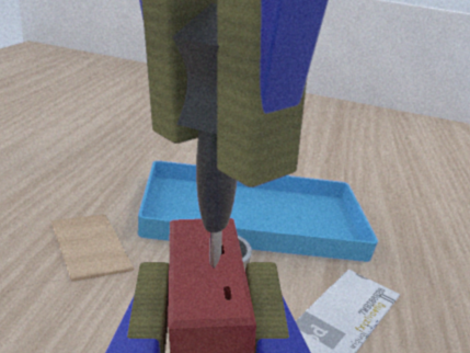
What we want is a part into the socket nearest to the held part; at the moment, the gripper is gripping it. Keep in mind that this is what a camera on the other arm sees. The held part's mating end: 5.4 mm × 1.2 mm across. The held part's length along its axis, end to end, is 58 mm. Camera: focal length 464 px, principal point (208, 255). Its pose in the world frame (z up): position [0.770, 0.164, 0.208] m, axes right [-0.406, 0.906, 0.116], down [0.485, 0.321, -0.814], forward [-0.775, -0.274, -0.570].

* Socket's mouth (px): (227, 293)
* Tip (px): (215, 264)
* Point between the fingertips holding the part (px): (218, 149)
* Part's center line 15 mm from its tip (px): (216, 220)
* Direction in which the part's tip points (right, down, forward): [0.00, 0.67, 0.74]
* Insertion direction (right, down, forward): [0.00, 0.82, 0.57]
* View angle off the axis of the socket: 51°
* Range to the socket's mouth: 12.6 cm
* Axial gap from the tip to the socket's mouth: 11.5 mm
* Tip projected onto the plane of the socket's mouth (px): (215, 299)
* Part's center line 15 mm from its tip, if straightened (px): (215, 212)
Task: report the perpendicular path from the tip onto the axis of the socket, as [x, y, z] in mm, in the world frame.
[-3.8, 2.0, 0.4]
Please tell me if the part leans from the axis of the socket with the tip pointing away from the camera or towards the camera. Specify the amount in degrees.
13° away
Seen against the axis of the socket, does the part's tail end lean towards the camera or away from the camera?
Towards
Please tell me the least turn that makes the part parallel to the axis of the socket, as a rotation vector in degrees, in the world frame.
[6, -12, -2]
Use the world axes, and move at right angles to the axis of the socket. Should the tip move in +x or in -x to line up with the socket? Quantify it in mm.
3.8 mm -x
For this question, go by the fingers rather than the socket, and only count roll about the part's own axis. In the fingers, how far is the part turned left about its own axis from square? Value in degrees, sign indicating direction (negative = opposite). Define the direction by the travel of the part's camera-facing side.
-30
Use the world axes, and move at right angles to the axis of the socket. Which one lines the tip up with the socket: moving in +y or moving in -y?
+y
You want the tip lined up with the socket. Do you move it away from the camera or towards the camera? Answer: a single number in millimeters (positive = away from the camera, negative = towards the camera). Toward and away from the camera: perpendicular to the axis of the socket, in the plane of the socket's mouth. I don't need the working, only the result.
2.7
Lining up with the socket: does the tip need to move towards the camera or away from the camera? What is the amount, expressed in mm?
2.7 mm away
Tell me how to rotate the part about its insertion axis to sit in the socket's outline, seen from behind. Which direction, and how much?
Counterclockwise, 27 degrees
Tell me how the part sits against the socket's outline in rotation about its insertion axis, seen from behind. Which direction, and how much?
Clockwise, 27 degrees
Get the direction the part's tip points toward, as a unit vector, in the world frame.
[-0.25, 0.01, -0.97]
